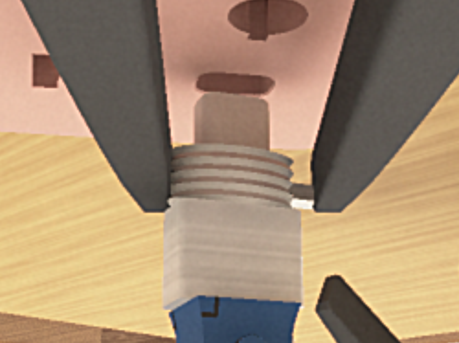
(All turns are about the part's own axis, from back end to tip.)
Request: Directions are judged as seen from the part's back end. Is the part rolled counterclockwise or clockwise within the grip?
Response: clockwise
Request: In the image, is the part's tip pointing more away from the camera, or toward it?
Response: away
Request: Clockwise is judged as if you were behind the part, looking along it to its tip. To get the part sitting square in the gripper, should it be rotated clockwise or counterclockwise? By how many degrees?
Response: counterclockwise, 19.6 degrees
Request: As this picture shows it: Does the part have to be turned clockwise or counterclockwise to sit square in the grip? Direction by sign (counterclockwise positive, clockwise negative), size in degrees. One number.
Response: 19.6
